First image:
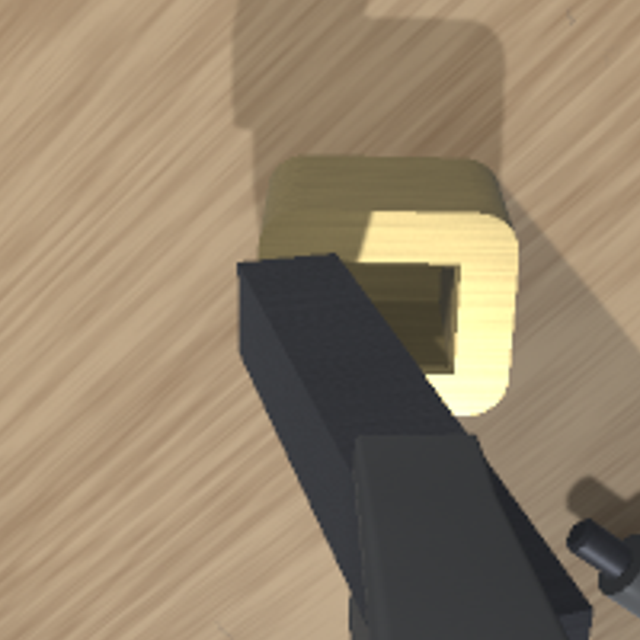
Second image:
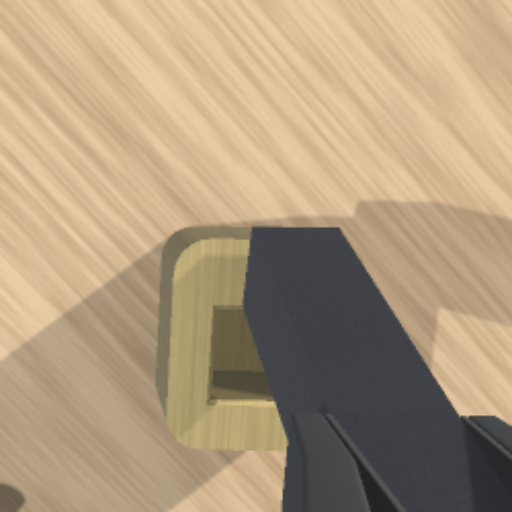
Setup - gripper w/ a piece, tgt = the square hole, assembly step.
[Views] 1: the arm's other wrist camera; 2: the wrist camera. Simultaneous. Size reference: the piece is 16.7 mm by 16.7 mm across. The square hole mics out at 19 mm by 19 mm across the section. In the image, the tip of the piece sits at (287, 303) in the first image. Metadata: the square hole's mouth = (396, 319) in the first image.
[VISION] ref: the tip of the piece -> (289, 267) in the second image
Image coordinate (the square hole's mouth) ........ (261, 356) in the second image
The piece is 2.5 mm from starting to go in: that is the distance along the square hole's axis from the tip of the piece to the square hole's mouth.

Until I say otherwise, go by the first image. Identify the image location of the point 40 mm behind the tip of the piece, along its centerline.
(354, 418)
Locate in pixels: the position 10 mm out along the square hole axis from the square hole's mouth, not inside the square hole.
(398, 345)
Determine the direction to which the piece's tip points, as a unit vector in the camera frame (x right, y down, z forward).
[-0.22, -0.37, 0.90]
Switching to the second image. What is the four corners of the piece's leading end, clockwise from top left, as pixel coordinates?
(251, 226), (339, 227), (325, 306), (242, 305)
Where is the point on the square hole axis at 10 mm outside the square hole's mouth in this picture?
(271, 368)
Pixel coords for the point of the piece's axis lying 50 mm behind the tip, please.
(352, 400)
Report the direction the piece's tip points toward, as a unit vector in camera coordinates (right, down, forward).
[0.01, -0.53, 0.85]
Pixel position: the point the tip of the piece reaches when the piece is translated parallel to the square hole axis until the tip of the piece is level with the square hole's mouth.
(286, 265)
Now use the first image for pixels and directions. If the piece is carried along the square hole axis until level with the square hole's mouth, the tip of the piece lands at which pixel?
(287, 297)
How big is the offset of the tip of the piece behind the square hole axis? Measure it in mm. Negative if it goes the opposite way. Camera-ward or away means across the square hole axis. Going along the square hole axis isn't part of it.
-4
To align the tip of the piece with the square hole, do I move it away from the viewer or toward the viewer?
away
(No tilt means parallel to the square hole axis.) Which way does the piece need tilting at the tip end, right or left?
Right
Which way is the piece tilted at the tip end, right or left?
Left
